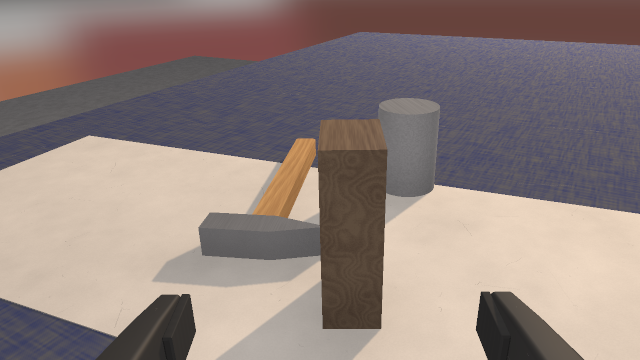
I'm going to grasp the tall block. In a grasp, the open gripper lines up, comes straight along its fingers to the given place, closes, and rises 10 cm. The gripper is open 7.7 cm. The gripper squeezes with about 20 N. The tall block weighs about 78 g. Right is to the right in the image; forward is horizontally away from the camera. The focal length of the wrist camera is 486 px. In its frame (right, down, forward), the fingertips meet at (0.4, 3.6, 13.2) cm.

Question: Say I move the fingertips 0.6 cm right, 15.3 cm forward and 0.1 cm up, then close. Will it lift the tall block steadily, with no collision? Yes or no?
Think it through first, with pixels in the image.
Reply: Open fingertips: (269, 131) and (407, 128)
Their height above the table: 8.6 cm
Way in: clear.
The fingers overlap it by 6.4 cm from their tips.
Width at the pads: 2.6 cm
Once gripped, the pads press on it head-on.
Weight: about 78 g
Center of mass: (350, 224)
The pads can hold that.
Answer: Yes

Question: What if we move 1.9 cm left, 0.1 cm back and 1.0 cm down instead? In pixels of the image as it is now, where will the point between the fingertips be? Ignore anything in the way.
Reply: (265, 344)

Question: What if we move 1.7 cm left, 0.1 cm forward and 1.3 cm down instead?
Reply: (276, 347)
